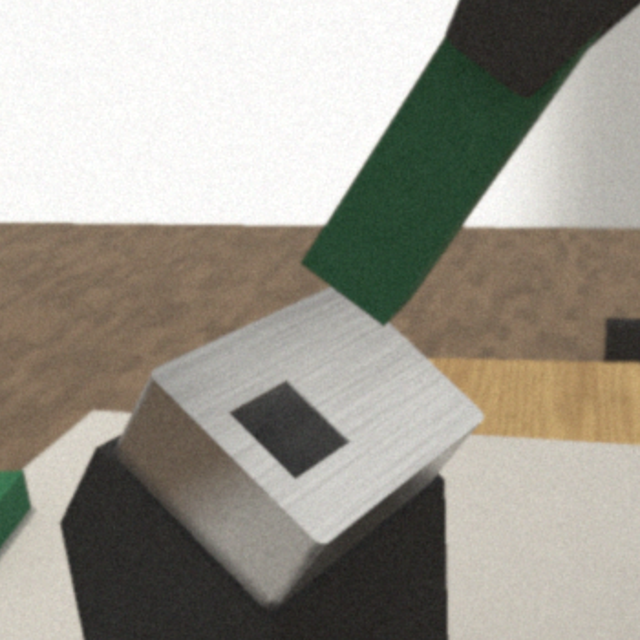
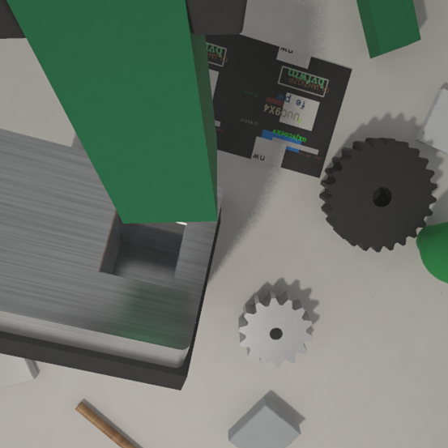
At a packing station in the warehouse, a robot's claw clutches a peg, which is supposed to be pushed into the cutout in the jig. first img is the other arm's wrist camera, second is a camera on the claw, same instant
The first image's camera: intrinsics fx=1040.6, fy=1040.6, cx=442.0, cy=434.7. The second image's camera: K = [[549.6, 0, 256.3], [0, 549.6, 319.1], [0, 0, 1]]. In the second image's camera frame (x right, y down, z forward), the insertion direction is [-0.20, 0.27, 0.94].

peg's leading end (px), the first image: [358, 282]
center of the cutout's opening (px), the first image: [291, 427]
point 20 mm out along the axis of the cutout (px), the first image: [329, 368]
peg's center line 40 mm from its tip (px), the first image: [476, 105]
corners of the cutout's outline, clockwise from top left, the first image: [230, 413], [287, 381], [348, 441], [295, 477]
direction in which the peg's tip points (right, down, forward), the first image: [-0.55, 0.70, 0.45]
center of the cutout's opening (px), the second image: [144, 246]
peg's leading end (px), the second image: [171, 180]
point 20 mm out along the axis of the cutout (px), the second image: [144, 215]
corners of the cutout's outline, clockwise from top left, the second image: [117, 207], [185, 224], [171, 287], [99, 270]
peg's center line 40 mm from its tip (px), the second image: [129, 32]
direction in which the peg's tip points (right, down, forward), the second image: [0.00, 0.27, 0.96]
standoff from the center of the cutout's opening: 45.5 mm
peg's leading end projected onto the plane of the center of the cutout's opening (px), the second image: [163, 260]
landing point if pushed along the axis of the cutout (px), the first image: [265, 429]

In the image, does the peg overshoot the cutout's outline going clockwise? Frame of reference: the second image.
No.

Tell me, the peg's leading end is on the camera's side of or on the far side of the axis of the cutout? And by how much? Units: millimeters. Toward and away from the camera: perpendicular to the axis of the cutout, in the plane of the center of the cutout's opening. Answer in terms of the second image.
camera's side, 3.8 mm

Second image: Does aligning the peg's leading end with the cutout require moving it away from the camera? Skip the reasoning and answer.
yes

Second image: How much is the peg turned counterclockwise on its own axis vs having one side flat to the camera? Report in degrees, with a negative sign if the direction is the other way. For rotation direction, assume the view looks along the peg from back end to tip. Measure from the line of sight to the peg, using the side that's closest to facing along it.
-15

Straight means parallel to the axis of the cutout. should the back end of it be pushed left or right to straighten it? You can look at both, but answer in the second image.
right

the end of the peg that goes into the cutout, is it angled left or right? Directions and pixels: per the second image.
right

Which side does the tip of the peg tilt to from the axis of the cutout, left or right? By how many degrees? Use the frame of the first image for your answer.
left, 1°
